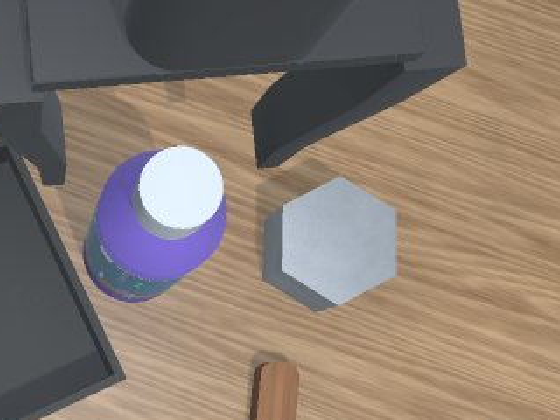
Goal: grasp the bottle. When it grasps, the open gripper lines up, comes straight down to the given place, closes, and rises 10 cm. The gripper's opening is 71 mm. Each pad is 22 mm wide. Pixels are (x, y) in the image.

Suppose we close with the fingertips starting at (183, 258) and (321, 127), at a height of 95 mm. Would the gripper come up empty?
Yes.
